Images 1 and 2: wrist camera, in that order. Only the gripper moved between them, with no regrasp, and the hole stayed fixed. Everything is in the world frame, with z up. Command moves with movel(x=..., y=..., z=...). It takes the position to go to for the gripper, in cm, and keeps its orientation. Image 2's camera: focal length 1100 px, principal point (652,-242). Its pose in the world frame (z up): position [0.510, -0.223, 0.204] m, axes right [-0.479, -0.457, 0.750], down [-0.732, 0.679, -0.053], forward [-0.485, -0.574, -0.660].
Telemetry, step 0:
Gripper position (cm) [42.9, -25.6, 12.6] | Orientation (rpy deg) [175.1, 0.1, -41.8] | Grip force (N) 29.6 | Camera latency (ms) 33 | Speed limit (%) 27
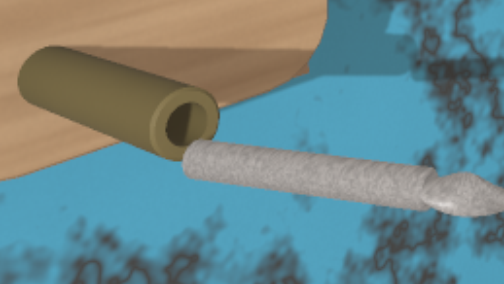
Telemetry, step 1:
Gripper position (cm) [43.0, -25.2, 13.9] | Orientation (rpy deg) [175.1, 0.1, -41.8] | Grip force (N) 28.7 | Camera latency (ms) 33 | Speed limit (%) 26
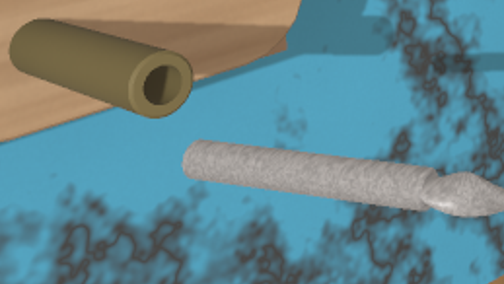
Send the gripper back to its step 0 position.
movel(x=42.9, y=-25.6, z=12.6)
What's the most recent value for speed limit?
26%
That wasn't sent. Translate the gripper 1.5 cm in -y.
movel(x=43.0, y=-26.7, z=13.9)
